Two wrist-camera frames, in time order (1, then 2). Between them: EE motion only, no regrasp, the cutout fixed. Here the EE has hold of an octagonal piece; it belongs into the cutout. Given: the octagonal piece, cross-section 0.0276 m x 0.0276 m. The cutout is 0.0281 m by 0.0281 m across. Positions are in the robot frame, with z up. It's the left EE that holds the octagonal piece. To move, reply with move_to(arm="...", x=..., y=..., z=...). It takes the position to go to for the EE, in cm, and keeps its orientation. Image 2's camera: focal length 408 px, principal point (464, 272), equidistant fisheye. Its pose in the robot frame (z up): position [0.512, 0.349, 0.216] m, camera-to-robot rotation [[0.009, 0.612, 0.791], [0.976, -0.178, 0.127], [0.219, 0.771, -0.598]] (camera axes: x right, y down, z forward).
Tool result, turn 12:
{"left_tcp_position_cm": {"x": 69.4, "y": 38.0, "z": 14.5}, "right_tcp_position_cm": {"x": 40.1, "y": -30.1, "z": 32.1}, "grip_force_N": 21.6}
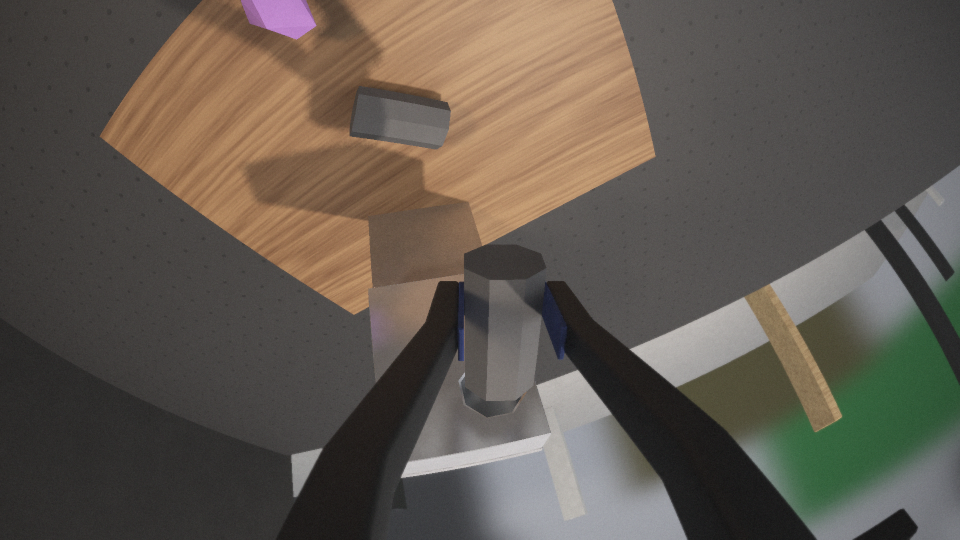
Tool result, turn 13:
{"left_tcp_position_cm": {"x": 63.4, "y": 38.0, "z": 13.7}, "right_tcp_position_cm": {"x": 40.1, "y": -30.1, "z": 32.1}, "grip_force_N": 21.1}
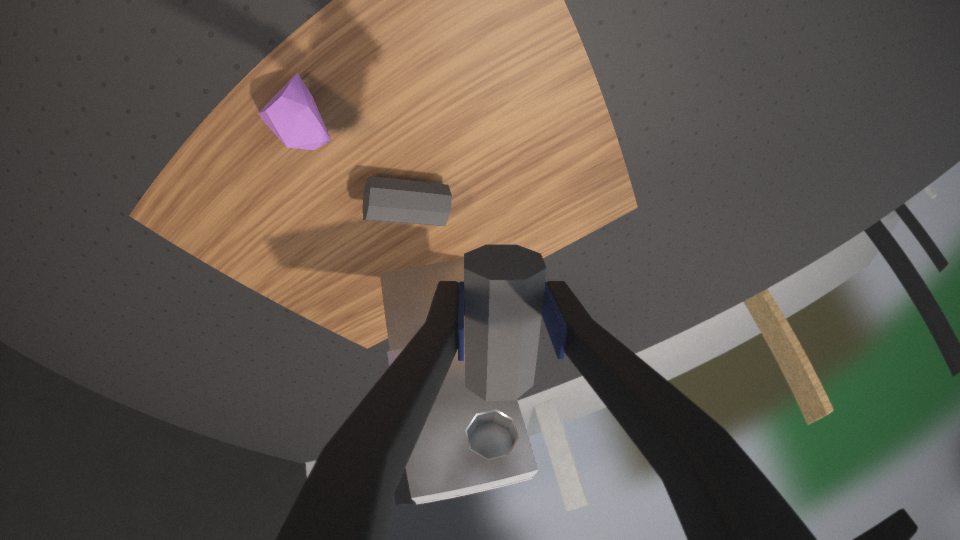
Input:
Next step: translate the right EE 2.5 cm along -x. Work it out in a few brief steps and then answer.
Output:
Now at {"x": 40.1, "y": -30.1, "z": 32.1}
Move by {"x": -2.5, "y": 0.0, "z": 0.0}
x: 40.1 - 2.5 = 37.6
y: -30.1 + 0.0 = -30.1
z: 32.1 + 0.0 = 32.1
Final answer: move_to(arm="right", x=37.6, y=-30.1, z=32.1)
